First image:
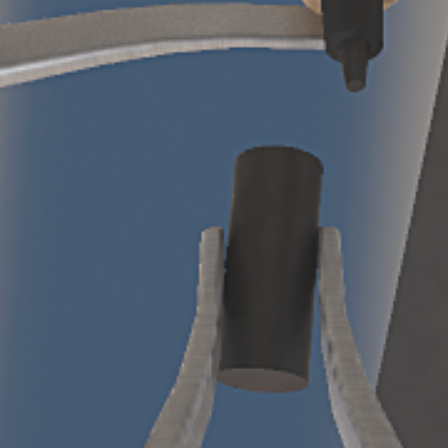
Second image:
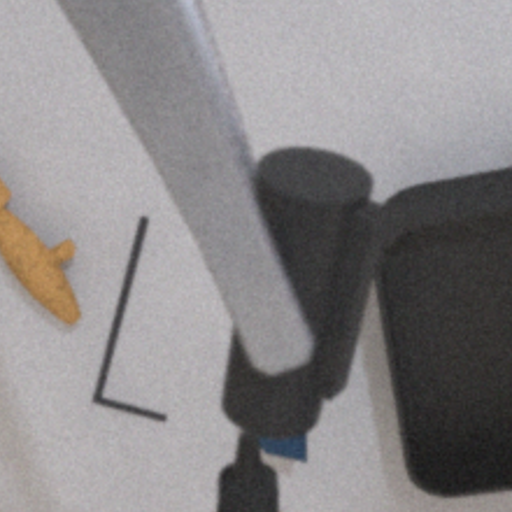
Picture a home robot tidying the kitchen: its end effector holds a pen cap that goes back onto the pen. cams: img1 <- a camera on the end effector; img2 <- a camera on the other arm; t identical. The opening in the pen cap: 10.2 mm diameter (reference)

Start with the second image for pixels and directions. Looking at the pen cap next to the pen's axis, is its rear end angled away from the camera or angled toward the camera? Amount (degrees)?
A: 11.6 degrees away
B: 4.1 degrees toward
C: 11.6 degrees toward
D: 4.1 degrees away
B
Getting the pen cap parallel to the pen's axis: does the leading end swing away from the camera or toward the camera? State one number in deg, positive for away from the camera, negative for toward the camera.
-4.1
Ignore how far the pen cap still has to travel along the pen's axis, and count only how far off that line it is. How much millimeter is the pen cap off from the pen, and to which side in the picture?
2.9 mm to the right
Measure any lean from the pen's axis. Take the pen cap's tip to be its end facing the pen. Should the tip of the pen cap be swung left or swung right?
It should be swung right.
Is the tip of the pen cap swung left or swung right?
It's swung left.
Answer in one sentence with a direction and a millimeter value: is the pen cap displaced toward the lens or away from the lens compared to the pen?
It is displaced 11.2 mm toward the lens.
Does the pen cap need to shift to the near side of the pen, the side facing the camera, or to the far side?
far
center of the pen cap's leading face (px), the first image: (279, 163)
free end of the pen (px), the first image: (355, 86)
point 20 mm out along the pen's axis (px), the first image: (360, 203)
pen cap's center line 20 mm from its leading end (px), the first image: (268, 294)
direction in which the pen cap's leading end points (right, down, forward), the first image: [0.10, -0.92, 0.37]
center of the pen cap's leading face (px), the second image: (270, 409)
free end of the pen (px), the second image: (248, 436)
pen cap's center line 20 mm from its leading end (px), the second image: (296, 272)
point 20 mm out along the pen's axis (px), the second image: (249, 309)
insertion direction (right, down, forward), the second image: [0.02, 0.78, 0.62]
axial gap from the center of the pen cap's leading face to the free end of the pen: 11.9 mm
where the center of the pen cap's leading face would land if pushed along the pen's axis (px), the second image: (268, 483)
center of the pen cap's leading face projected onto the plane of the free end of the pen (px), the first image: (278, 95)
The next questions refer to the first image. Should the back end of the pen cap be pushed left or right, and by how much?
Right, 4.8°
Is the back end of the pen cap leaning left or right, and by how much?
Left, 4.8°
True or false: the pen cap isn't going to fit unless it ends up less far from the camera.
True
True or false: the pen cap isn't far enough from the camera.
False
